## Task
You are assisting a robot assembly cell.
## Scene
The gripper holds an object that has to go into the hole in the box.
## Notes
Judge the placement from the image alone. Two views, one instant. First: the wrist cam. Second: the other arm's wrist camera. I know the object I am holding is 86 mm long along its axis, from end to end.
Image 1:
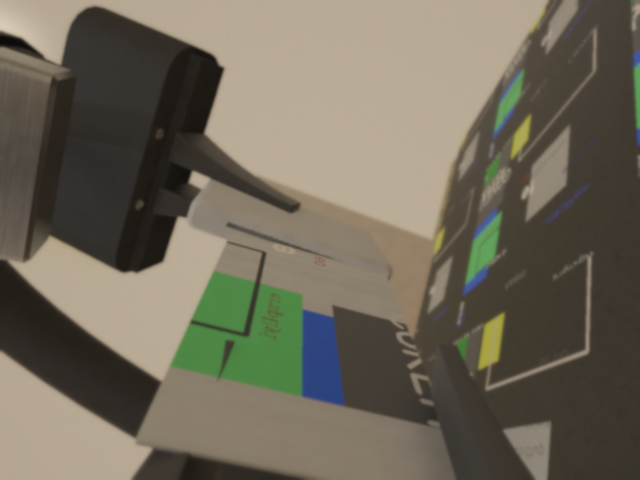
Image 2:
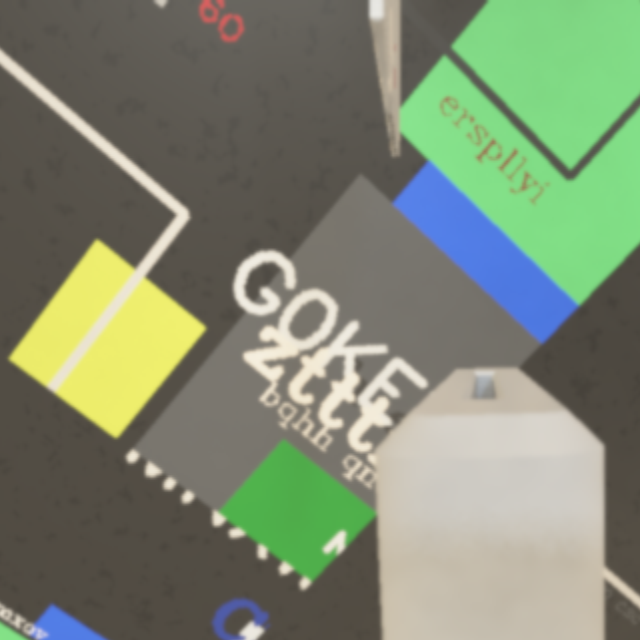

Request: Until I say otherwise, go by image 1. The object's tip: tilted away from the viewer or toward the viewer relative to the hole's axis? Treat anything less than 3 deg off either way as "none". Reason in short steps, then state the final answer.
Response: If it were straight, the object would be seen about 22° from end-on
It's seen about 23° from end-on
Its tail end leans 23 - 22 = 1° away from the viewer, so its tip points toward the viewer
Answer: none
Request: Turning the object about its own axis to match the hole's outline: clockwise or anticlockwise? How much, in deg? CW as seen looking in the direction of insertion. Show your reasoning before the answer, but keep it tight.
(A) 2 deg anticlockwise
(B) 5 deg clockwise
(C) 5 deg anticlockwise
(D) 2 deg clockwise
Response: Across its tip, its midline runs from (235, 233) to (381, 273)
Matched to the hole, that would run from (237, 227) to (378, 278)
So it's rolled about 5° anticlockwise
Answer: B
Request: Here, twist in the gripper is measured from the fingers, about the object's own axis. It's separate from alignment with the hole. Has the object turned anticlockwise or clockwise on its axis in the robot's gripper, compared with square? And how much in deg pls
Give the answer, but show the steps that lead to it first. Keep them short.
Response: Across its tip, its midline runs from (235, 233) to (381, 273)
Square in the fingers, that would run from (233, 255) to (386, 252)
So it's rolled about 18° clockwise
Answer: Clockwise, 18 deg
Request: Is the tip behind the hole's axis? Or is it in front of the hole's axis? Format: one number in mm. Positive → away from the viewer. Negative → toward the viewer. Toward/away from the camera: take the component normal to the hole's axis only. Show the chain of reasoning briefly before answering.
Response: Image 1: tip at (310, 254), hole at (294, 247)
Image 2: tip at (389, 110), hole at (484, 380)
Let g be the gap along the axis, d the offset away from image 1's camera, and s the offset to the right in image 1
s ≈ 5.5 mm
In image 1 it looks 2.5 mm out along the axis: 0.35 g + 0.94 d - 0.04 s = 2.5
In image 2 it looks 26.5 mm out along the axis: 1.0 g + 0.02 d + 0.04 s = 26.5
Solving: g = 26.4 mm, d = -6.9 mm
Answer: -6.9
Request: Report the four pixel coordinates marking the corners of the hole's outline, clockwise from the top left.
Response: (229, 222), (356, 267), (354, 271), (227, 227)
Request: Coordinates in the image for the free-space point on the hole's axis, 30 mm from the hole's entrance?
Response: (297, 279)
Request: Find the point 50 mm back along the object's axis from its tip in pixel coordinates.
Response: (313, 340)
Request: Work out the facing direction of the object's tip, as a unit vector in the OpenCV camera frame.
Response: [-0.04, -0.36, 0.93]
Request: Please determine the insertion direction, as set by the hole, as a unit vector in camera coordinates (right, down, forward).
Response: [-0.09, -0.33, 0.94]
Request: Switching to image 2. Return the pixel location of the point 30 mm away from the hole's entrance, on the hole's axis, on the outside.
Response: (476, 62)
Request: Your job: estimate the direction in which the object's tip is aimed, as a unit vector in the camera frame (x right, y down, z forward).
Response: [-0.02, 0.98, 0.20]
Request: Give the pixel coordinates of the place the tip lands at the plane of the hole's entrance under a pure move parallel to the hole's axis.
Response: (399, 382)
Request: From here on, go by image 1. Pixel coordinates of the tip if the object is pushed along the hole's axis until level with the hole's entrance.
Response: (305, 229)
